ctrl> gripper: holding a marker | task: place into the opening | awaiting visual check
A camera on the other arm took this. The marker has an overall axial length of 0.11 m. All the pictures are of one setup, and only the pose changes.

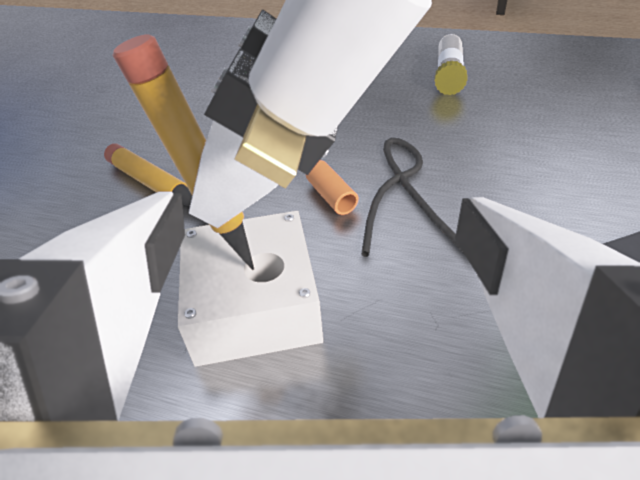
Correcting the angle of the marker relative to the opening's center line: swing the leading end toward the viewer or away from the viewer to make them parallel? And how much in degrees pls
4.2° away
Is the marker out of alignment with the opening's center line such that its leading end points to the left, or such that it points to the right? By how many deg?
11.8° right
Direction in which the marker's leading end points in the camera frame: [0.27, 0.71, 0.65]

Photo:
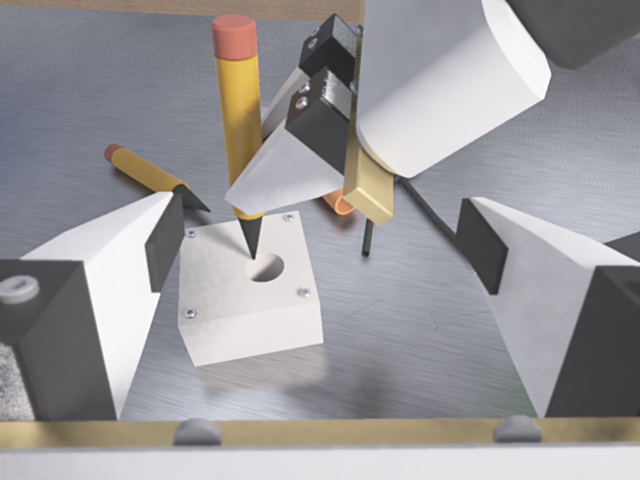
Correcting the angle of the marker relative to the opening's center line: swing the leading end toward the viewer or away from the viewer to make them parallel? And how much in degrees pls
1.0° away
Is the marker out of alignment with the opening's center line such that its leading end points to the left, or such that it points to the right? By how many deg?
5.2° left
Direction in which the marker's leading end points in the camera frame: [-0.02, 0.75, 0.66]

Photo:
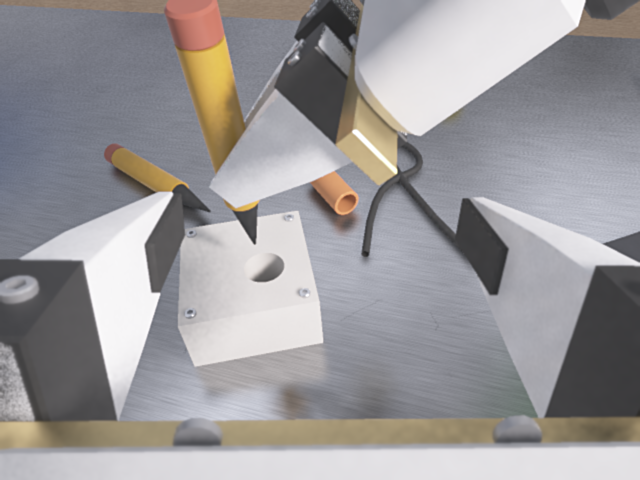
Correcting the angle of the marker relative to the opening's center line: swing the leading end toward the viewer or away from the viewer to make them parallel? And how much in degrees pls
8.0° toward
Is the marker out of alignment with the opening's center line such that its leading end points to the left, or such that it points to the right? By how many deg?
2.0° right
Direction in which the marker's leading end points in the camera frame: [0.06, 0.62, 0.78]

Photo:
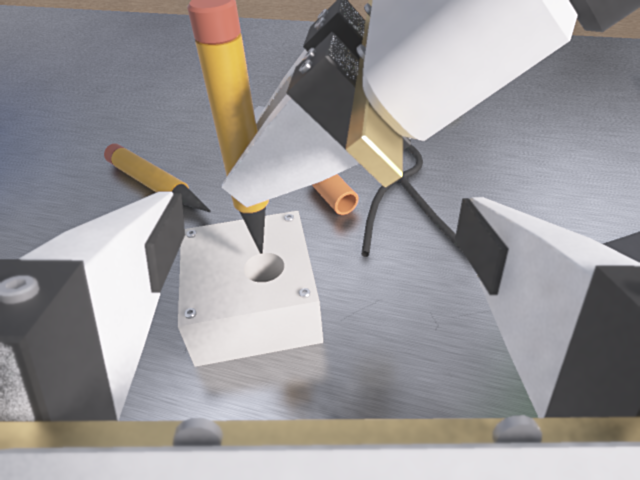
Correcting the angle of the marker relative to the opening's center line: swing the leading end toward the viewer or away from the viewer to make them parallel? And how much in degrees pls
0.0°
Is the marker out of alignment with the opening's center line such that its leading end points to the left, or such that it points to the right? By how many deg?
0.0°
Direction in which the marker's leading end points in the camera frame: [0.06, 0.72, 0.69]

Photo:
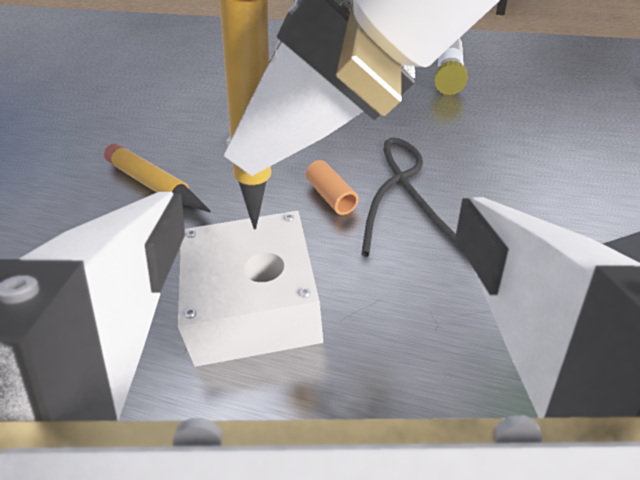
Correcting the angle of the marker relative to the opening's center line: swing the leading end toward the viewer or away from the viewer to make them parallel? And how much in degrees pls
2.3° toward
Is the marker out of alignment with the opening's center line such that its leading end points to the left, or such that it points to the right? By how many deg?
6.4° left
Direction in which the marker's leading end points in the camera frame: [-0.06, 0.72, 0.70]

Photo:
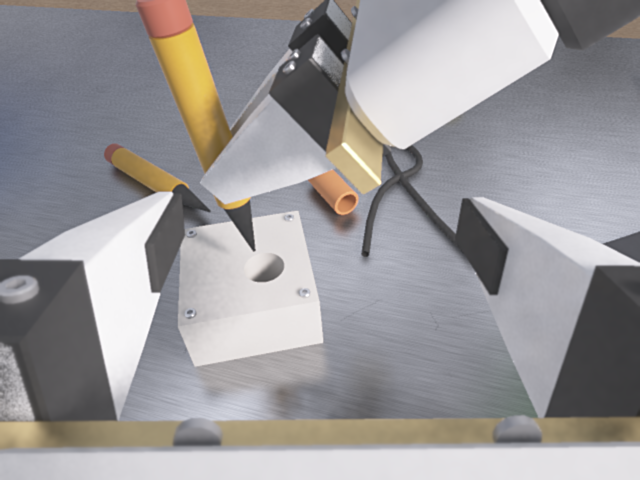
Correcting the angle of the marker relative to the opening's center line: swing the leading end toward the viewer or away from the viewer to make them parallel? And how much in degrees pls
3.1° away
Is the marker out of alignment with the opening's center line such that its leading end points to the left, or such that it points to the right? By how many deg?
6.5° right
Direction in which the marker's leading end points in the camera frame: [0.18, 0.73, 0.66]

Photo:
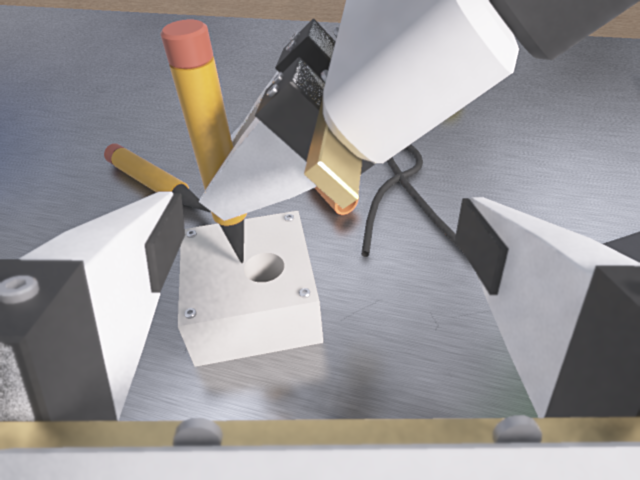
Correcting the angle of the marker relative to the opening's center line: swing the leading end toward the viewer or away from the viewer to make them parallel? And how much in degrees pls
0.6° toward
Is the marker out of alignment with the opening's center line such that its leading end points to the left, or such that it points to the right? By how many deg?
0.3° right
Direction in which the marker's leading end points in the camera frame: [0.06, 0.72, 0.70]
